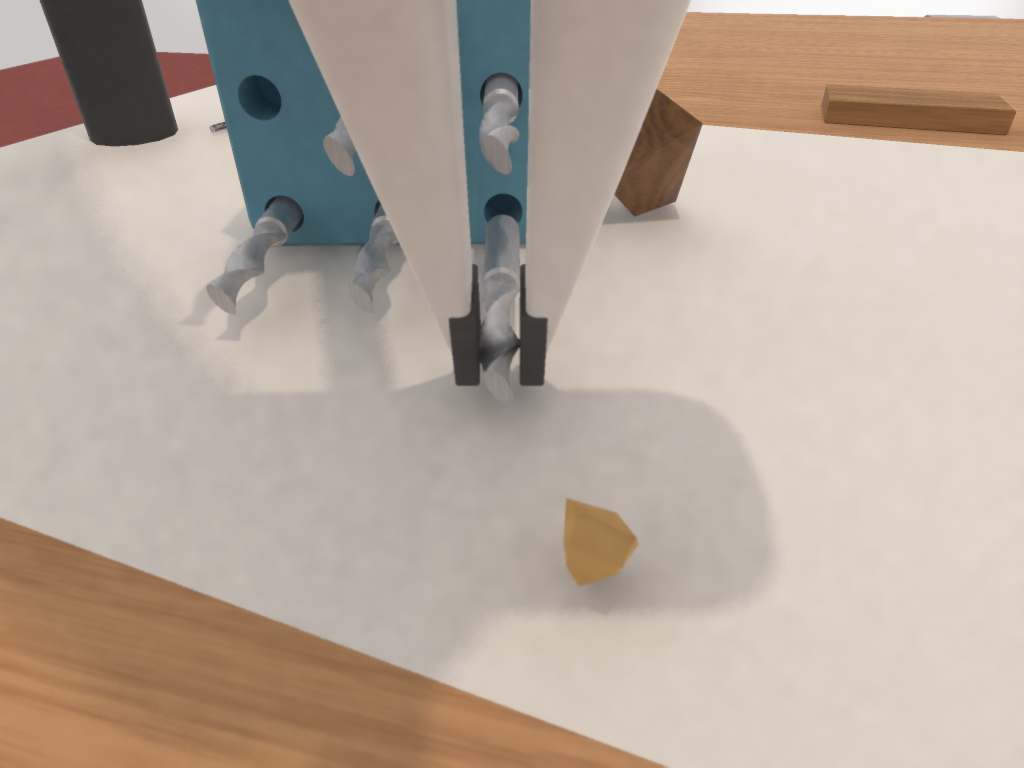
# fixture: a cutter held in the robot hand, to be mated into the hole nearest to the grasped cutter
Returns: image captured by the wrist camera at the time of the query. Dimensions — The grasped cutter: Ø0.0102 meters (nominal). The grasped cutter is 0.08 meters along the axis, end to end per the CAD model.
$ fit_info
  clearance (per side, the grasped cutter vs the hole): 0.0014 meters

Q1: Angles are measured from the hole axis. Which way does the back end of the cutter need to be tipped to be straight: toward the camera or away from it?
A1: The back end needs to be tipped toward the camera.
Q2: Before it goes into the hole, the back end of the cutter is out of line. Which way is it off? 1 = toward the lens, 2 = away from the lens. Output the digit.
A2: 2
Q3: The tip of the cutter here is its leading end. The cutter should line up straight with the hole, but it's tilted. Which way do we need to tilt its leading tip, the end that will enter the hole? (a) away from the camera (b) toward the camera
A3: a
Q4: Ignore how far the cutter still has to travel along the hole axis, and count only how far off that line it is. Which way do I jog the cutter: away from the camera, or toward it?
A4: away
